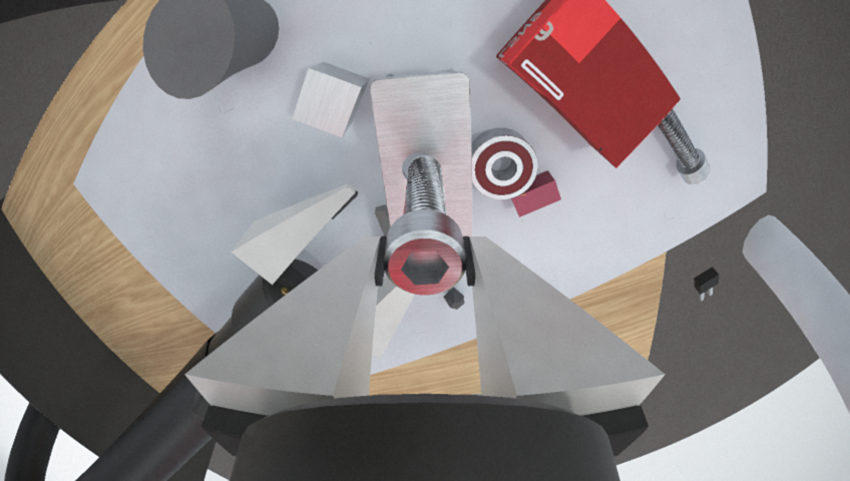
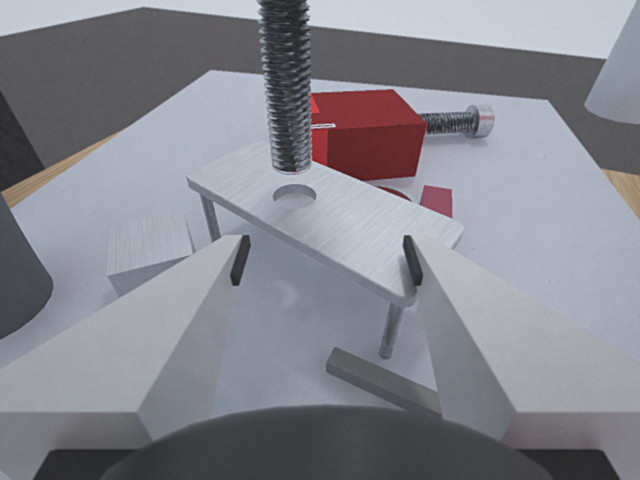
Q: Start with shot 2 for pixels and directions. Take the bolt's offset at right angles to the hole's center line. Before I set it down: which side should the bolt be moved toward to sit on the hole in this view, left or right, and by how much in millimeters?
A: Right, 0.7 millimeters
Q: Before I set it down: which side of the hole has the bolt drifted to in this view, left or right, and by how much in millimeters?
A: Left, 0.7 millimeters
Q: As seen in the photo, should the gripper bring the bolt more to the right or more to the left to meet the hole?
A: It should bring it more to the right.
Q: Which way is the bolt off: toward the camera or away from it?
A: Away from the camera, 4.8 mm.
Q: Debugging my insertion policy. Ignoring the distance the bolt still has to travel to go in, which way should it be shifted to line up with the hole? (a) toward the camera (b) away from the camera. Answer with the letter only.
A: a
